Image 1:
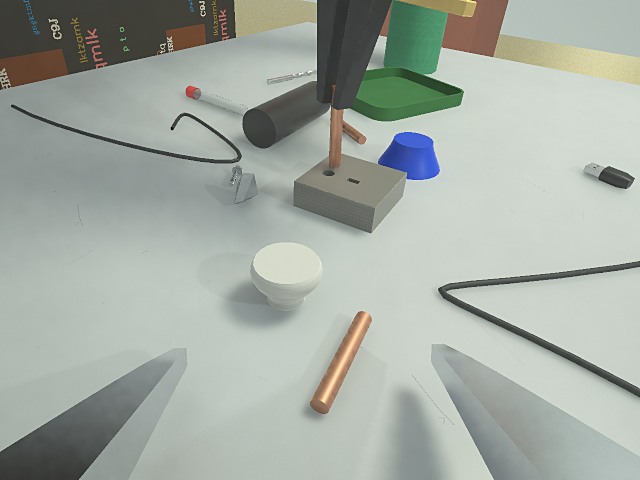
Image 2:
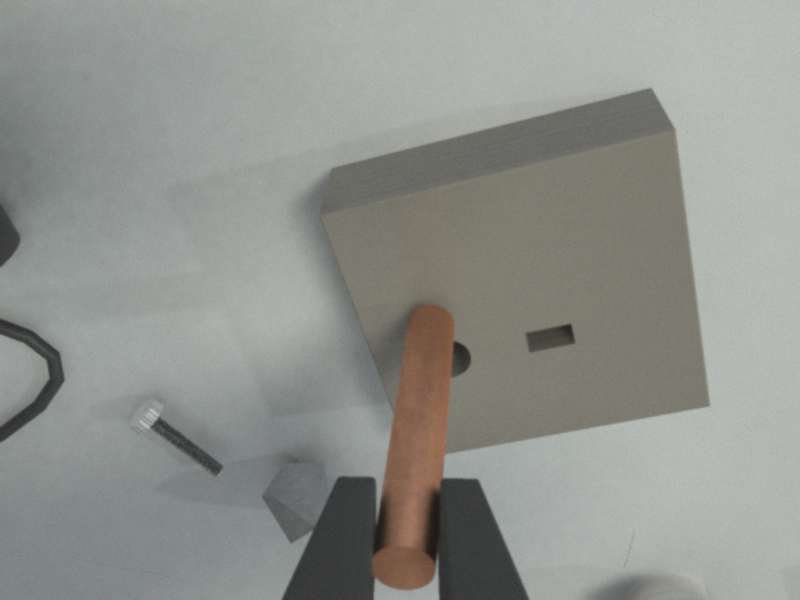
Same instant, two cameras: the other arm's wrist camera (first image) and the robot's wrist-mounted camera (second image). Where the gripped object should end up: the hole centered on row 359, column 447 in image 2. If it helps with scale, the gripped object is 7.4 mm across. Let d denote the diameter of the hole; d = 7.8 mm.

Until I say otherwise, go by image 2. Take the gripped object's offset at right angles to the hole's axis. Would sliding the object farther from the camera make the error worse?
No
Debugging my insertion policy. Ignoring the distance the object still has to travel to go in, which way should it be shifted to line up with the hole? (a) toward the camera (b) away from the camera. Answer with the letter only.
b
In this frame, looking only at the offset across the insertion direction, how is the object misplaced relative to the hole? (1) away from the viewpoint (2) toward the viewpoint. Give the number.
2
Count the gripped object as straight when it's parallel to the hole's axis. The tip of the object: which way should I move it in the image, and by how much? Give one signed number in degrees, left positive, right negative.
3°
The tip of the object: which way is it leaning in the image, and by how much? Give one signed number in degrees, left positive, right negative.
-3°
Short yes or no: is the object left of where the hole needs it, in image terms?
Yes
